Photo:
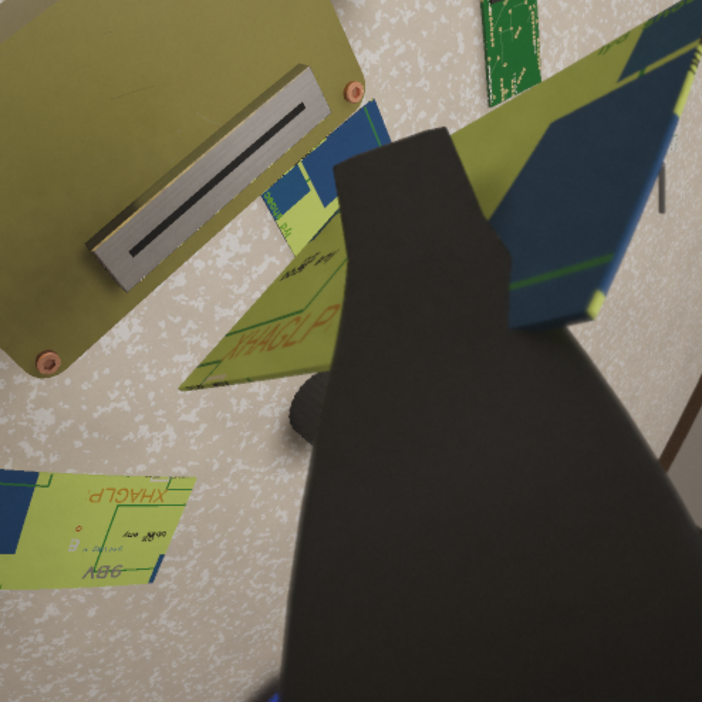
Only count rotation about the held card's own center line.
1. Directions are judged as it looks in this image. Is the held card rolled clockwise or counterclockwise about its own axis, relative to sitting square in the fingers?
Clockwise

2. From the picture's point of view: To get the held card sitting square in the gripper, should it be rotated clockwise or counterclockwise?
Counterclockwise

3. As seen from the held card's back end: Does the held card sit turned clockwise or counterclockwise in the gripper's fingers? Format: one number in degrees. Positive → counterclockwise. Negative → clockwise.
-4

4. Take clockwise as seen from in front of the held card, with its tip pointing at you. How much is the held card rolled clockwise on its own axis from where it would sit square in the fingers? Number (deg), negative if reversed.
-4
